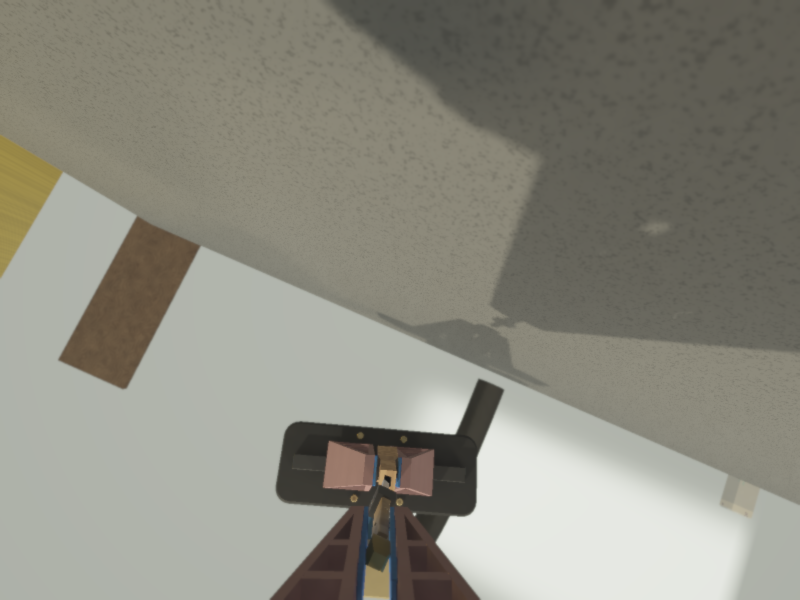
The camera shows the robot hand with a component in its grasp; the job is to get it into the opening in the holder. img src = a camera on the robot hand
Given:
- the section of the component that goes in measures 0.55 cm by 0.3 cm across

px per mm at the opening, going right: 2.1
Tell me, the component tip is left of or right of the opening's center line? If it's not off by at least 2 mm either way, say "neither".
neither
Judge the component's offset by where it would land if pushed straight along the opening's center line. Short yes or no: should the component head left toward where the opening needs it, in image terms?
No
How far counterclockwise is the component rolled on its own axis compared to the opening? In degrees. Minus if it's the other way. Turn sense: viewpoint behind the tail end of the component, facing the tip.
-19
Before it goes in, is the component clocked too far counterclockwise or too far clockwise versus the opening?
clockwise
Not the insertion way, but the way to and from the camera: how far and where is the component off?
1 mm too close to the camera
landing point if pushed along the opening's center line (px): (383, 479)
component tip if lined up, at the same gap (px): (387, 488)
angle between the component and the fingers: 3°
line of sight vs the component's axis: 19°
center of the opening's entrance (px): (387, 481)
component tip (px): (384, 486)
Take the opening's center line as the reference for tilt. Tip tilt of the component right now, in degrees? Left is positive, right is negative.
-3°
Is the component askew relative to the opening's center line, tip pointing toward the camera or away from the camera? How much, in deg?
away, 1°
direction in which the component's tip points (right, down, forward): [0.00, 0.08, 1.00]
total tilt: 3°
